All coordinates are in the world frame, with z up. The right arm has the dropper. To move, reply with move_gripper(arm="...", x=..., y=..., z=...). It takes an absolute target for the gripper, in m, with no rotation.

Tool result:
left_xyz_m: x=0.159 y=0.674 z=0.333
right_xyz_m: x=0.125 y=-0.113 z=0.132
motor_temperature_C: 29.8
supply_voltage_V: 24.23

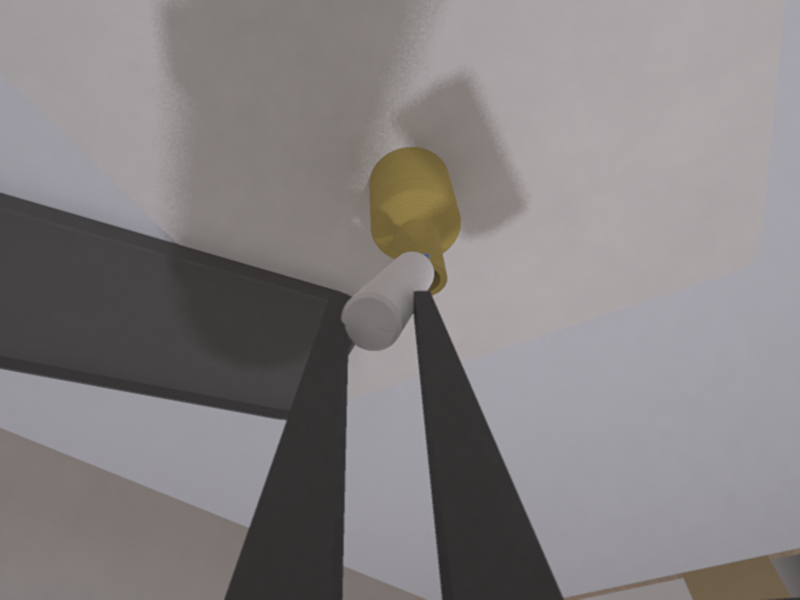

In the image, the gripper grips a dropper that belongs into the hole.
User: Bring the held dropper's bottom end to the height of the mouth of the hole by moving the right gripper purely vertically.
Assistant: move_gripper(arm="right", x=0.125, y=-0.113, z=0.130)
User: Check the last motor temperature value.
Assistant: 29.8 C
